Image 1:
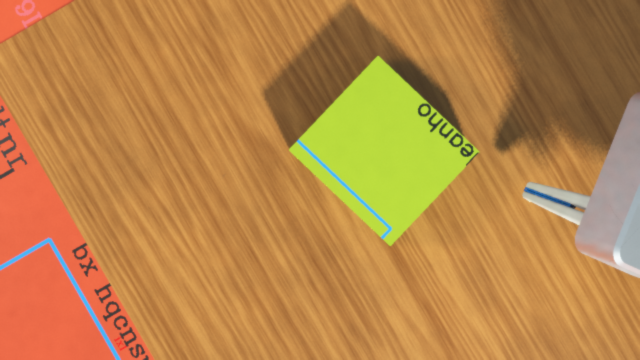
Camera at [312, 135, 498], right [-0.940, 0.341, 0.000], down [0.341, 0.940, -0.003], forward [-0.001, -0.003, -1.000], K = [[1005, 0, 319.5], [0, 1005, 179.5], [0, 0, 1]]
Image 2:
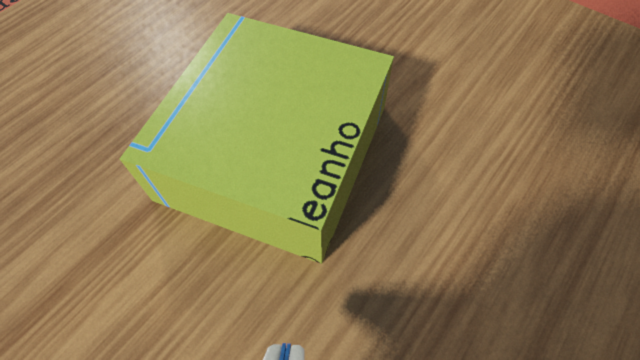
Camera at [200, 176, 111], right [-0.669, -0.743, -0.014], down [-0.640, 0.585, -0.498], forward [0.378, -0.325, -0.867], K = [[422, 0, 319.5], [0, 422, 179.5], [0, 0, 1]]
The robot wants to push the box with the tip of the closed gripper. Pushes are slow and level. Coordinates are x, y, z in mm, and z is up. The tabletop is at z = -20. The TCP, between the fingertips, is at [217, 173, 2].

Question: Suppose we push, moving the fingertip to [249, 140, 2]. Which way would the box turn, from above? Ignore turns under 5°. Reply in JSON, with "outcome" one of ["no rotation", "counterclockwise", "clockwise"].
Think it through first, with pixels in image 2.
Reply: The push goes from [286, 352] to [304, 185].
In image 2, it goes mostly up.
The center of mass is at [271, 129]. Projected to the push's height, it's at [268, 114].
The push's line passes right of the center of mass.
Pushing up, right of the center of mass, turns it counterclockwise.
Answer: {"outcome": "counterclockwise"}

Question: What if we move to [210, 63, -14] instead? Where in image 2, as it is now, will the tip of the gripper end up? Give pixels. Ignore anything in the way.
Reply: [544, 151]
